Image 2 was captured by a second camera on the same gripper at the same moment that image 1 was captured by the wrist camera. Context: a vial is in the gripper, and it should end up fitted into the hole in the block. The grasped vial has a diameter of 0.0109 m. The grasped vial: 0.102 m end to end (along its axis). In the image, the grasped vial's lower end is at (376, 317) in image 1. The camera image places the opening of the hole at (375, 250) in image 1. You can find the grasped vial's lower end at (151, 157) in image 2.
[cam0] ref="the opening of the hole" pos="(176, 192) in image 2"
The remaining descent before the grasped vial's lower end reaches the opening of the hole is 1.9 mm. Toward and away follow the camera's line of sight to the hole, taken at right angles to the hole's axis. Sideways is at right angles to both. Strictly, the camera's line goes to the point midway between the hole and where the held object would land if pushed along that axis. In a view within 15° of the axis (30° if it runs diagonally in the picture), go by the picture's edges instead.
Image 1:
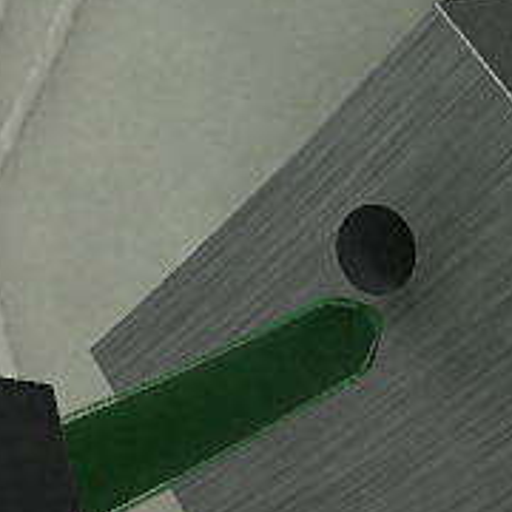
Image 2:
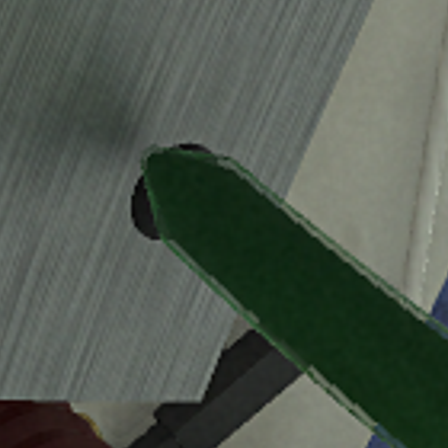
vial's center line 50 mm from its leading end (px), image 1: (111, 456)
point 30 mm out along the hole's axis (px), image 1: (229, 308)
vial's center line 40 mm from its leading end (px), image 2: (408, 378)
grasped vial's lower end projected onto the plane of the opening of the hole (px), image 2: (140, 148)
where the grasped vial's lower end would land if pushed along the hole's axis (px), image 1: (384, 313)
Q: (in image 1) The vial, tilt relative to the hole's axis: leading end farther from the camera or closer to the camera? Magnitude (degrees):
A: farther, 1°
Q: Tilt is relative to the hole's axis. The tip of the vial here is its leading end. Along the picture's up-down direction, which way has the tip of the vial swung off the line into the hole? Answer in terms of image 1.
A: Upward
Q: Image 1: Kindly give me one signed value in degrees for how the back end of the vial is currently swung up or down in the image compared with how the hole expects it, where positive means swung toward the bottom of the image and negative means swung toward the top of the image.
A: +2°
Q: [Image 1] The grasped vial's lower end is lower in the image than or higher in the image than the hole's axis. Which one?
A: lower
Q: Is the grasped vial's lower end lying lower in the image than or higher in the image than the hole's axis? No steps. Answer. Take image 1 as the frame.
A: lower
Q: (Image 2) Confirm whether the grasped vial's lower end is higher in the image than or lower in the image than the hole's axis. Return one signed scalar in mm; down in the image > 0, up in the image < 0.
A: -1.1
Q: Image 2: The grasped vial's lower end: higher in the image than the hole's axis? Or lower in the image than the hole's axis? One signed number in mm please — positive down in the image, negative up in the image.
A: -1.1
